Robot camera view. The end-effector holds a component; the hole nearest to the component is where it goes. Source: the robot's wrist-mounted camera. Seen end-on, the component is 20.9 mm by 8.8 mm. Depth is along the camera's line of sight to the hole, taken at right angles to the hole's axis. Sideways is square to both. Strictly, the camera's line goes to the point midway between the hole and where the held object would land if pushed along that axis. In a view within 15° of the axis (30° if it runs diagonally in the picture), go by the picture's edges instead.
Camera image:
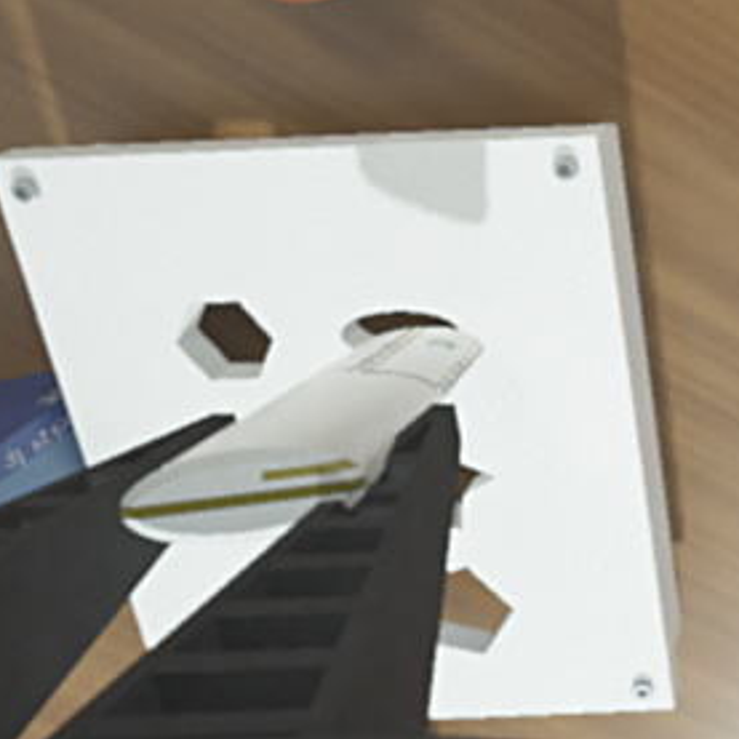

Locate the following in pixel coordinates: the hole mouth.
(399, 334)

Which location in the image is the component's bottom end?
(418, 353)

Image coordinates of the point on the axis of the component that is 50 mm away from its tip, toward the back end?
(340, 418)

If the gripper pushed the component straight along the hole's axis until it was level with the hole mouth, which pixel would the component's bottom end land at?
(447, 322)

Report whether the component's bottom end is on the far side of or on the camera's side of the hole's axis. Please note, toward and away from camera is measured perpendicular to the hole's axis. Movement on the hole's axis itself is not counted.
camera's side

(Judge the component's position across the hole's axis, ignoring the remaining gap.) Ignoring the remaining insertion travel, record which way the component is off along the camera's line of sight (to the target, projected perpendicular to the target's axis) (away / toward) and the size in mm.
Toward, 8 mm

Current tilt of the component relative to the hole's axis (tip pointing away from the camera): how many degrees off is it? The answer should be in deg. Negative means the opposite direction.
21

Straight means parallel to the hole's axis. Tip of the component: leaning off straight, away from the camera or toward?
Away
